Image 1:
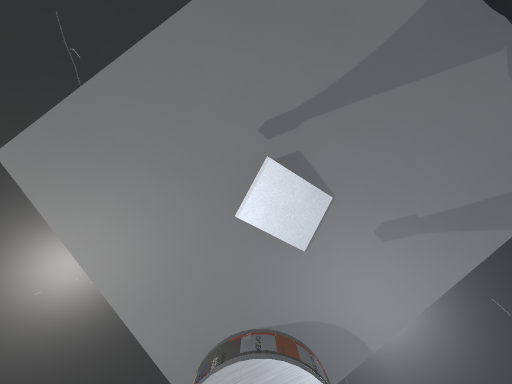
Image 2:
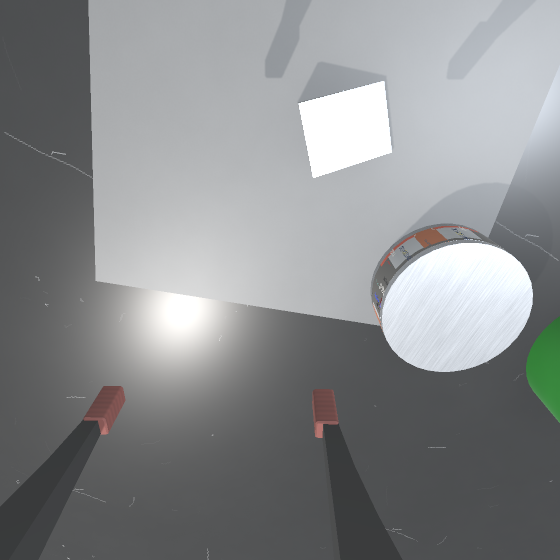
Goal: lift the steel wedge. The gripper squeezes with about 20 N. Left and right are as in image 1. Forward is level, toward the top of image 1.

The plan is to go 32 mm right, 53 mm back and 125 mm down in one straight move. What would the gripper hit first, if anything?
The can
